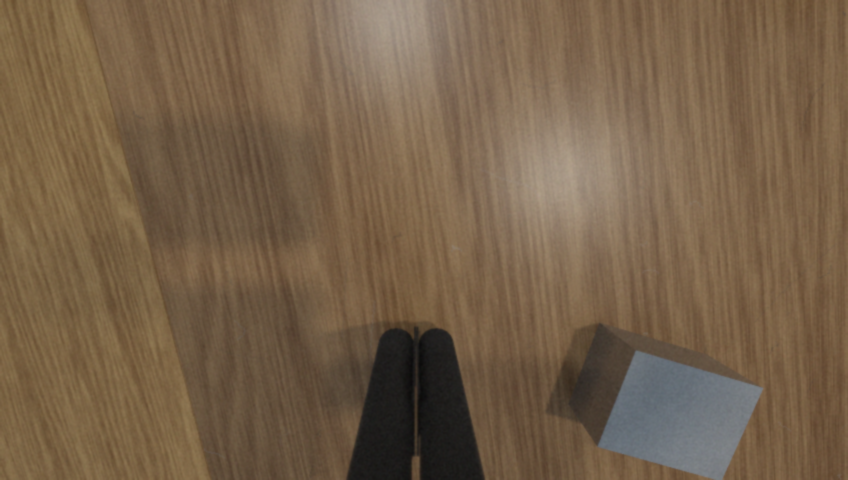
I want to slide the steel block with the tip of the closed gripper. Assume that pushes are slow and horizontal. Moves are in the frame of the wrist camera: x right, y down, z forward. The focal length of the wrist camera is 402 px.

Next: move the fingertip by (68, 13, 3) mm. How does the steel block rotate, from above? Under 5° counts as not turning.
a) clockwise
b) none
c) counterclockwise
b

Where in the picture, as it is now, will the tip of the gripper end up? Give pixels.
(619, 384)

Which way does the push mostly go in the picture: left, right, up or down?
right

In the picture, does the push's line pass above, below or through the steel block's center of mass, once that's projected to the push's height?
Through it
